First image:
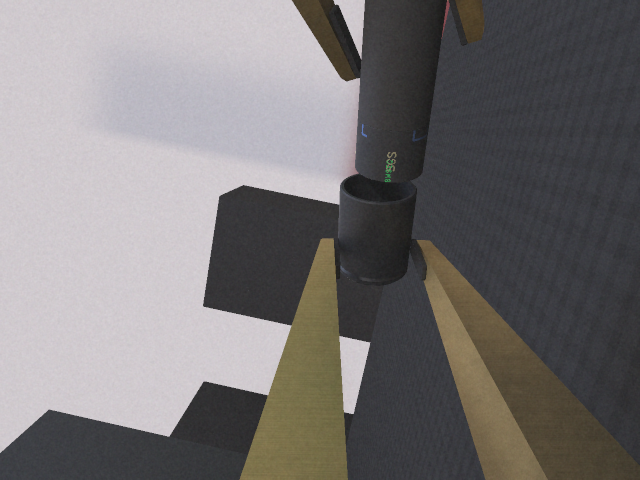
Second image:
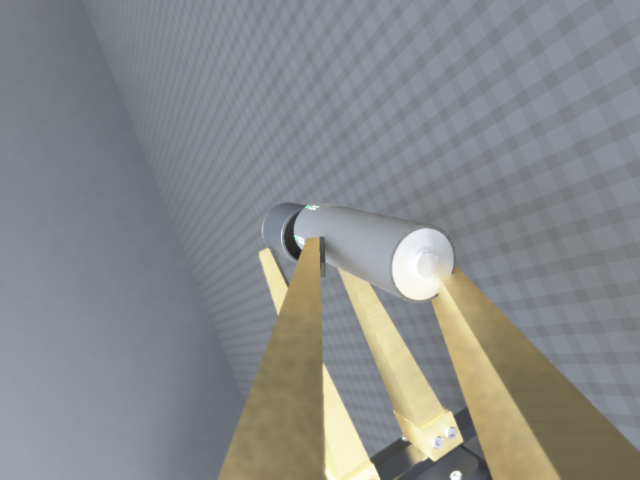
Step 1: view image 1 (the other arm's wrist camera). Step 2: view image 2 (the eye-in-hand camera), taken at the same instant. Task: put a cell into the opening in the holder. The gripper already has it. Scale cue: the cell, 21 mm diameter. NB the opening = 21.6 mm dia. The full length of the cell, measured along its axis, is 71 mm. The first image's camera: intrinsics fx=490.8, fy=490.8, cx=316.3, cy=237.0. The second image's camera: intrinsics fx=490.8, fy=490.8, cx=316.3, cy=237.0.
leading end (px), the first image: x=388, y=168
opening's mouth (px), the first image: x=378, y=186
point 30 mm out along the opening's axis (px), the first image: x=386, y=89
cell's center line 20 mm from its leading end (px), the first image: x=394, y=105
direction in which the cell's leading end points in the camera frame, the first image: [-0.01, 0.84, 0.54]
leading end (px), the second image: x=318, y=229
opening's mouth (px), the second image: x=309, y=236
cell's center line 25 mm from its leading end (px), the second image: x=347, y=238
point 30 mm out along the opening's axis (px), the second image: x=341, y=246
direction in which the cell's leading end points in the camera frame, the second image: [-0.39, -0.15, 0.91]
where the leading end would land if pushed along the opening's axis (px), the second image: x=314, y=227
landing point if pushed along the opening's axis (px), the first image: x=387, y=183
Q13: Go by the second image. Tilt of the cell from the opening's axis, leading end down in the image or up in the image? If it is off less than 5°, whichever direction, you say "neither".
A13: neither
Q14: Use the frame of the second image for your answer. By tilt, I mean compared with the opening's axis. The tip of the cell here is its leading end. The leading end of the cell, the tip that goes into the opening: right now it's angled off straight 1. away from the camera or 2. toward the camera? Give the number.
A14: 2
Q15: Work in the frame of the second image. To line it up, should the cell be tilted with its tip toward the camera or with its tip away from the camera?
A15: Tilt it 2° with its tip away from the camera.
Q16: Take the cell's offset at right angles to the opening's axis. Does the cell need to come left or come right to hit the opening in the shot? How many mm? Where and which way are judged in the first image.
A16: Left, 2.6 mm
